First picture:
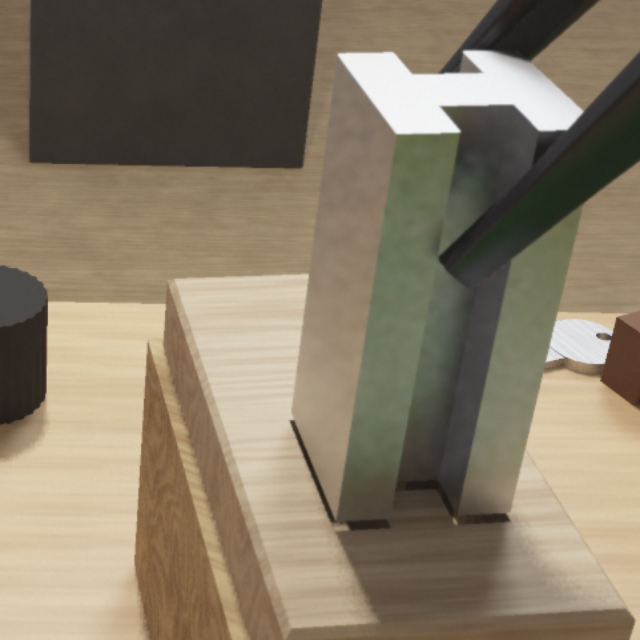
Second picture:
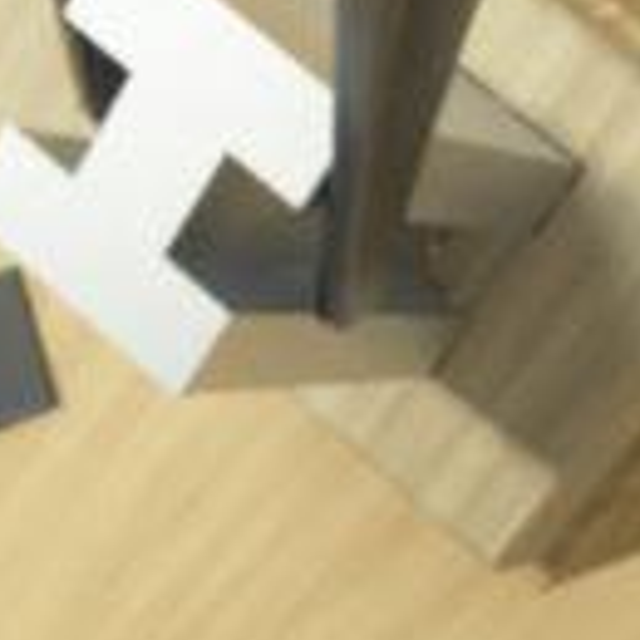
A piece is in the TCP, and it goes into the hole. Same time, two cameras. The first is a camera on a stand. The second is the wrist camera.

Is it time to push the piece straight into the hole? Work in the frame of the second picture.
Yes. It's lined up and straight, so push it straight in.
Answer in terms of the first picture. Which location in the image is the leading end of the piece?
[395, 459]
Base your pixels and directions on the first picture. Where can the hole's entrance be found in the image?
[394, 468]
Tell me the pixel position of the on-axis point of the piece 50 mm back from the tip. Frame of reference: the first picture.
[450, 150]
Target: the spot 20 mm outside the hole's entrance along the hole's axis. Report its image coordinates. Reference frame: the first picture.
[414, 354]
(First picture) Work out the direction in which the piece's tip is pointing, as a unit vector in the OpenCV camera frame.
[-0.02, 0.88, 0.48]
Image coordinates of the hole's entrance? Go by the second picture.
[415, 202]
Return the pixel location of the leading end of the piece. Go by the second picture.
[409, 202]
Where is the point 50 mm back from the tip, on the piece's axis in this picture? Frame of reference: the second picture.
[195, 171]
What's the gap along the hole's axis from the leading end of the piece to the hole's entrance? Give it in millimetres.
1.5 mm
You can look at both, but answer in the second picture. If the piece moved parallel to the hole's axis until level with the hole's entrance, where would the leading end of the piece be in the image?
[415, 202]
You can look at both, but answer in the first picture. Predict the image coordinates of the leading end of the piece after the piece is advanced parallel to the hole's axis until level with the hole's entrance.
[393, 468]
